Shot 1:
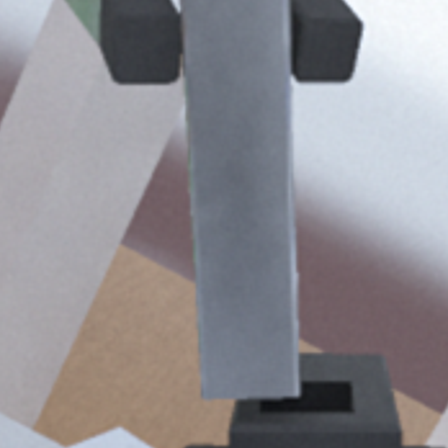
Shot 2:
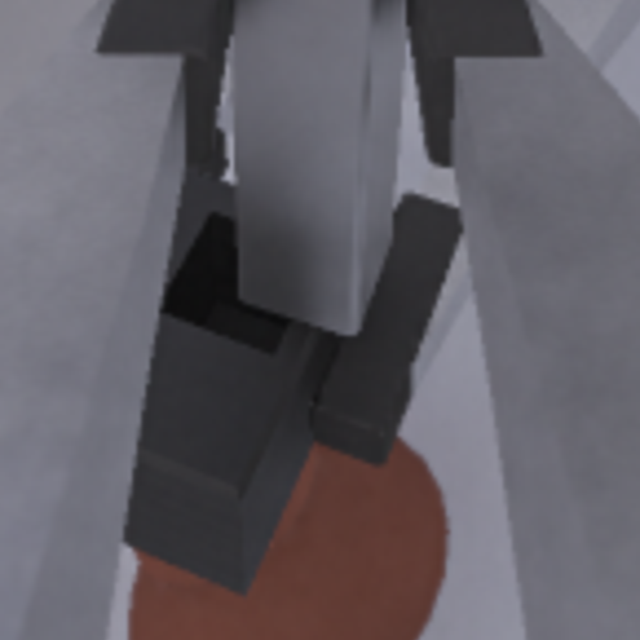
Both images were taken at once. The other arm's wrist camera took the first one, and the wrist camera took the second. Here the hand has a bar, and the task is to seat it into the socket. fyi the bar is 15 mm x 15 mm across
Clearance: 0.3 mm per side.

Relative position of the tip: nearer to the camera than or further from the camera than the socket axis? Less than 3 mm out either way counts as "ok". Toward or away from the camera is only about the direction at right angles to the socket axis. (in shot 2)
ok
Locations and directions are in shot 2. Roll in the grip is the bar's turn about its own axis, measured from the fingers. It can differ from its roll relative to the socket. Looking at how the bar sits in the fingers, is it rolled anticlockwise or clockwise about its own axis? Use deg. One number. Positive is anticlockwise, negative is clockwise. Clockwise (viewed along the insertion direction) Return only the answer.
-19
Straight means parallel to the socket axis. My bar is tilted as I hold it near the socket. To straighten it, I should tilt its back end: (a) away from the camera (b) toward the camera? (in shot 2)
a
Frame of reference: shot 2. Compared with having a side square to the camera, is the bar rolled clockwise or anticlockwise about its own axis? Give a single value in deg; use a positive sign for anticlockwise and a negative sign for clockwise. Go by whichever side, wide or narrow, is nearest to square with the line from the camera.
-18
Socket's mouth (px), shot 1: (305, 396)
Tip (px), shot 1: (251, 383)
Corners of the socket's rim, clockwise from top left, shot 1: (259, 380), (351, 380), (355, 413), (254, 412)
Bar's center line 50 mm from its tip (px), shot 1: (237, 53)
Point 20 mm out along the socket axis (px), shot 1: (305, 275)
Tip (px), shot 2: (316, 266)
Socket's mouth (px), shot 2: (241, 280)
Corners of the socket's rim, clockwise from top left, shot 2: (211, 210), (325, 251), (274, 356), (154, 310)
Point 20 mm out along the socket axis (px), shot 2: (236, 177)
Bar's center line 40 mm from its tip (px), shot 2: (321, 52)
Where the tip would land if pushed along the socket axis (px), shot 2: (316, 281)
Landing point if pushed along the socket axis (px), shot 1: (251, 402)
